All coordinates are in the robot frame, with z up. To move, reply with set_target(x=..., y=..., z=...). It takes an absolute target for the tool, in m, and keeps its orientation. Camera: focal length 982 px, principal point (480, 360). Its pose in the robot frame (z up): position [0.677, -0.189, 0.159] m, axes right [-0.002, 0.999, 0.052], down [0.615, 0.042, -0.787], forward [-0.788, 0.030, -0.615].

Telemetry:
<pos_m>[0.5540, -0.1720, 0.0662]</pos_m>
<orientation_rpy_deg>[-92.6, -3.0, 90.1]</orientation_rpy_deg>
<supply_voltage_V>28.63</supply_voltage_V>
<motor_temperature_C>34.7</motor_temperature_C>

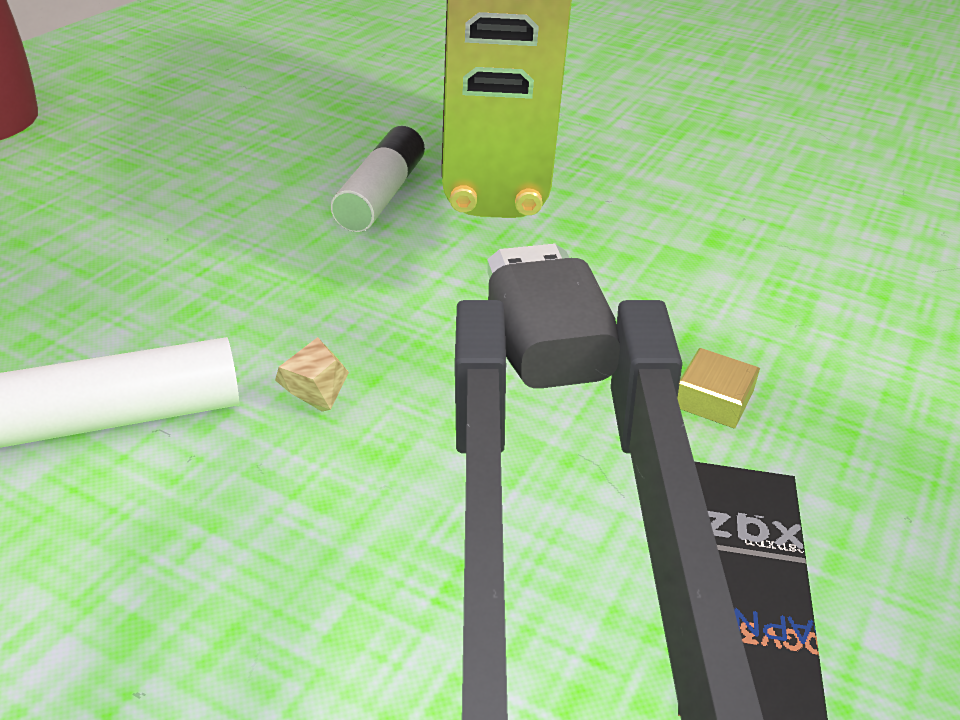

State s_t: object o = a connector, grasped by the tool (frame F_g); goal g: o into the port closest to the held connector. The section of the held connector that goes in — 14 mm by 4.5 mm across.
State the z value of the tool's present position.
0.0662
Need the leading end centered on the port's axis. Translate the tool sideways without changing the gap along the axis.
set_target(x=0.5540, y=-0.1760, z=0.0666)
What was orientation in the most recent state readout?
[-92.6, -3.0, 90.1]
